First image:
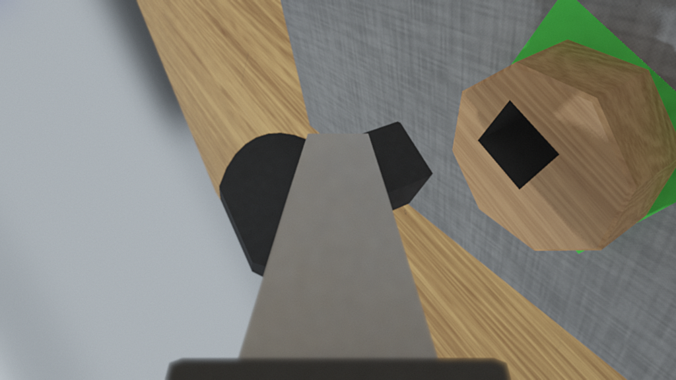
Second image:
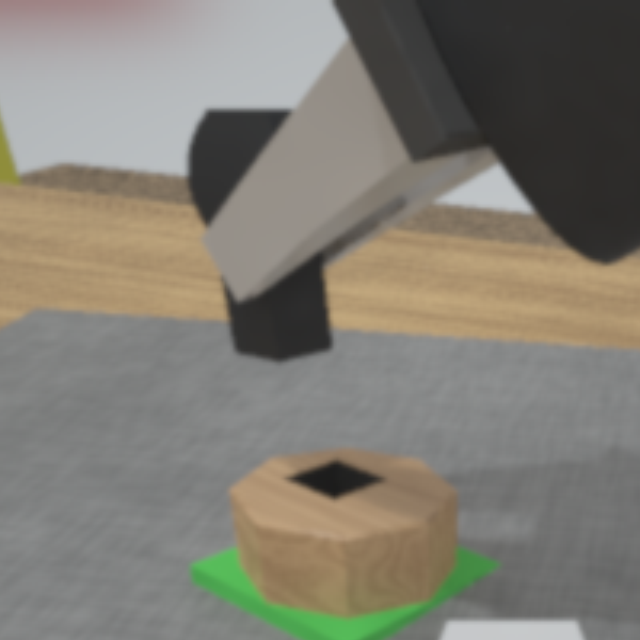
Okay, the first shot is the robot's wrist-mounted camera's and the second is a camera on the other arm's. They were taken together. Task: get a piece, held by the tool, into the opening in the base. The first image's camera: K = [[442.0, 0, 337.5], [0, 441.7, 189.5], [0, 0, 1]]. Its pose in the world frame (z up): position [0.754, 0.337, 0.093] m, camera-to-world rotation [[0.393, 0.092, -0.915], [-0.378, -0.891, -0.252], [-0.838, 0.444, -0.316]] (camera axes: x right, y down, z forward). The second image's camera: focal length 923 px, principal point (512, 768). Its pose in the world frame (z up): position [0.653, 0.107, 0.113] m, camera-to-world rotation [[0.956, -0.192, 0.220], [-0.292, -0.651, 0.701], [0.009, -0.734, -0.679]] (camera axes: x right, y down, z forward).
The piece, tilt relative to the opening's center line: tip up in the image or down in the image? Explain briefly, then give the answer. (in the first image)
Tip at (406, 163)
30 mm back along its center line: (286, 209)
If it were straight, that would be at (292, 219)
The difference has a component of 12.5 px up in the image
At about 4.89 px/mm, that's 12.5 / 4.89 = 2.6 mm
Its back end leans asin(2.6 / 30) = 5° that way, so its tip points down in the image
So: down
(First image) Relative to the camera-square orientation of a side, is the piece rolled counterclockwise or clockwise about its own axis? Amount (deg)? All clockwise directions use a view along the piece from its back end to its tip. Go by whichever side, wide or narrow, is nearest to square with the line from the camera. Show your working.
Across its tip, its midline runs from (391, 139) to (421, 187)
Square to the camera, that would run from (395, 135) to (416, 190)
So it's rolled about 20° counterclockwise
So: 20° counterclockwise
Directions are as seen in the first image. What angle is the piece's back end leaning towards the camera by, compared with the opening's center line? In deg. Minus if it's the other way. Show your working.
Tip at (406, 163)
30 mm back along its center line: (286, 209)
If it were straight, that would be at (292, 219)
The difference has a component of 1.1 px farther from the camera
At about 1.37 px/mm, that's 1.1 / 1.37 = 0.8 mm
Its back end leans asin(0.8 / 30) = 2° that way, so its tip points closer to the camera
So: -2
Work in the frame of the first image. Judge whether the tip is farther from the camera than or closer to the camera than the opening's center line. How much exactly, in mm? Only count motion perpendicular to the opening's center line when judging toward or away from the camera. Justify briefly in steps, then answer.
The first image: tip at (406, 163), opening at (514, 146)
The second image: tip at (284, 351), opening at (335, 478)
Let g be the gap along the axis, d the offset away from the first image's camera, and s the offset downward in the first image
s ≈ -8.4 mm
In the first image it looks 21.6 mm out along the axis: 0.71 g + 0.7 d + 0.04 s = 21.6
In the second image it looks 25.2 mm out along the axis: 0.93 g - 0.16 d - 0.34 s = 25.2
Solving: g = 25.0 mm, d = 5.9 mm
So: 5.9 mm farther
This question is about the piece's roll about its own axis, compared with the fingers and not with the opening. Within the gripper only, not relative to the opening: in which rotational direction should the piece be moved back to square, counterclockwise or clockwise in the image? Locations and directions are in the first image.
Counterclockwise
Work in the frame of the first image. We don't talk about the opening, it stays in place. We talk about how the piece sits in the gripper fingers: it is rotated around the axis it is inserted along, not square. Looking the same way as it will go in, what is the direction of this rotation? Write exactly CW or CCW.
CW
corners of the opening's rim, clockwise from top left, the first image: (509, 99), (559, 154), (519, 189), (477, 140)
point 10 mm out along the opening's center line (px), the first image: (485, 162)
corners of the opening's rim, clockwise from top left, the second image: (282, 478), (336, 459), (388, 479), (334, 500)
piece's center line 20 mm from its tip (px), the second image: (268, 241)
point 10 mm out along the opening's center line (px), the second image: (332, 433)
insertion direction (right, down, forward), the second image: [-0.06, 0.77, 0.63]
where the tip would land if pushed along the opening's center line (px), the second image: (295, 470)
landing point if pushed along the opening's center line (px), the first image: (482, 124)
